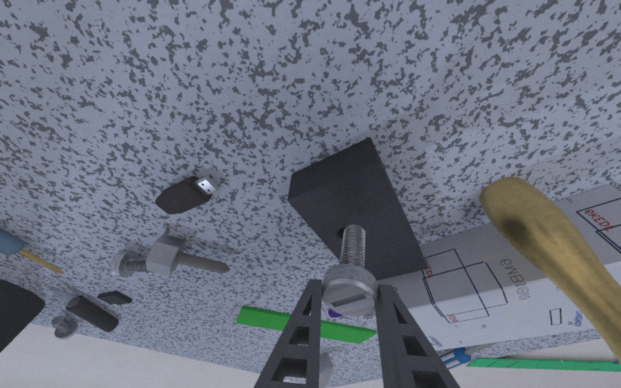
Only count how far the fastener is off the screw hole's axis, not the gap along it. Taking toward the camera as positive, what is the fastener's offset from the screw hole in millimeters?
10 mm
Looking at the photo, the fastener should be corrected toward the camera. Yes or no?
No
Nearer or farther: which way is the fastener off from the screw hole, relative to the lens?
Nearer
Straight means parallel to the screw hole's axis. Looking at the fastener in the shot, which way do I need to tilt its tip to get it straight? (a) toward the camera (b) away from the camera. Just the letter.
a
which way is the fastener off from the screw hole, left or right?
right
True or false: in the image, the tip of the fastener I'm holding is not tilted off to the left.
True
